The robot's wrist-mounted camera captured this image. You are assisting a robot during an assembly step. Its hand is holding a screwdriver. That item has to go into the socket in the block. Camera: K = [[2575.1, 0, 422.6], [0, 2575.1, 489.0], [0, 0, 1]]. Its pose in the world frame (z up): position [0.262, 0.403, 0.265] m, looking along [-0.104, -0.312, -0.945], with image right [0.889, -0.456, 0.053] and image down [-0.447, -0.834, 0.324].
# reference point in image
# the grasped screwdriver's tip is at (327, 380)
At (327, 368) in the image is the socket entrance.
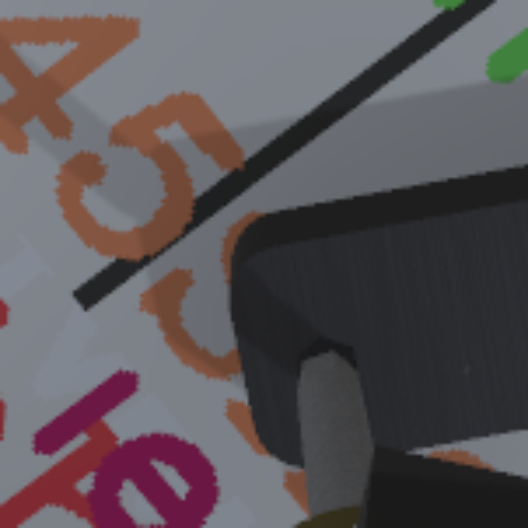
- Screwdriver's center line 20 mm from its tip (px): (334, 426)
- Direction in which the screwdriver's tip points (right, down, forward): [-0.07, -0.25, 0.96]
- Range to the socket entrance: 26.0 cm
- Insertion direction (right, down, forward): [-0.05, -0.32, 0.94]
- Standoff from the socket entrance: 4.2 mm
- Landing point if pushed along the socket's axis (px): (326, 368)
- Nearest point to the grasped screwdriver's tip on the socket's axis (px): (327, 380)
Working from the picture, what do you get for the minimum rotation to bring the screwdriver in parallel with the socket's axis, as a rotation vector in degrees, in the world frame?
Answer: [3, -3, 0]
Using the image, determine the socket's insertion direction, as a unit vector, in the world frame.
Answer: [0.00, 0.00, -1.00]
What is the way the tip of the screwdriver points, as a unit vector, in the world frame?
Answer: [-0.05, -0.06, -1.00]
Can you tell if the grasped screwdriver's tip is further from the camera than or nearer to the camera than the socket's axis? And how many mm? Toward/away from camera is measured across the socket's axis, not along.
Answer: 0.0 mm
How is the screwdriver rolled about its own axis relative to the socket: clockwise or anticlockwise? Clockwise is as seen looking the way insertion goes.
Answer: Clockwise
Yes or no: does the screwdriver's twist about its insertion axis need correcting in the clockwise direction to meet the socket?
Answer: No
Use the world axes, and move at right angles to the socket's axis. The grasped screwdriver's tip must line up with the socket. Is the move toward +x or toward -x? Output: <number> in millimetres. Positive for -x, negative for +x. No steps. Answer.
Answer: 0.0
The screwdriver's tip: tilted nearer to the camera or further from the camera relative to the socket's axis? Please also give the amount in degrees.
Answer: 4 degrees further
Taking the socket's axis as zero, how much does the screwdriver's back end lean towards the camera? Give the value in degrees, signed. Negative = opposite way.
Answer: +4
